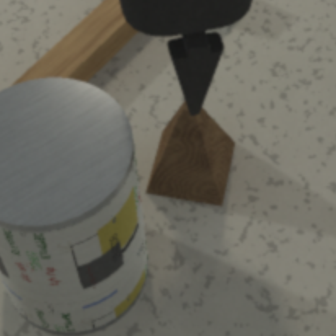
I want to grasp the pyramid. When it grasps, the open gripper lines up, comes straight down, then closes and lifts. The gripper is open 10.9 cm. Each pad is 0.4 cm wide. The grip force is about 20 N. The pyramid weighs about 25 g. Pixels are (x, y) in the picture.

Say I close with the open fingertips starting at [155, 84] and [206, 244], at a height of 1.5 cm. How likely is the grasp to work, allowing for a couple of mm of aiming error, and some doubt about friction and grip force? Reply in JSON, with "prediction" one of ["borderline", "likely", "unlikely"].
{"prediction": "borderline"}
